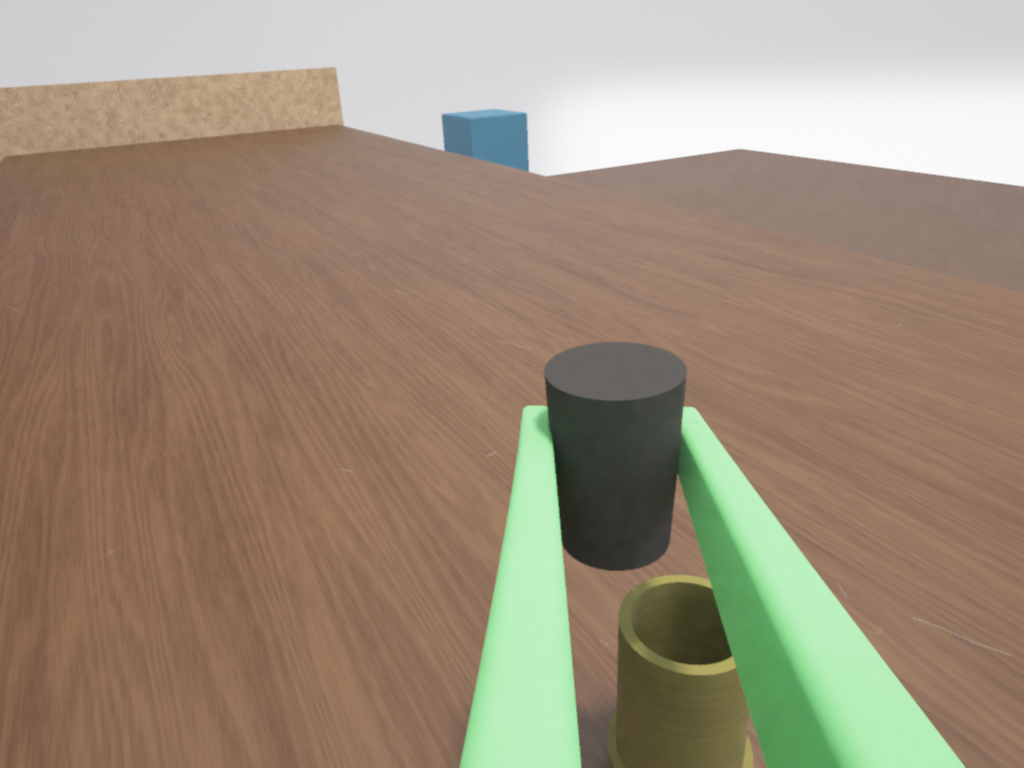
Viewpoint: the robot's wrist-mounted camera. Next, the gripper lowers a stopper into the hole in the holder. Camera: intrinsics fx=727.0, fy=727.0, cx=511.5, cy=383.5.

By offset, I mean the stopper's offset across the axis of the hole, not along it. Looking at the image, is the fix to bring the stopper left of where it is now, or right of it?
The fix is to bring it right.

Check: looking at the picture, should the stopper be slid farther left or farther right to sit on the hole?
Farther right

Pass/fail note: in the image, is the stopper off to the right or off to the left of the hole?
Off to the left
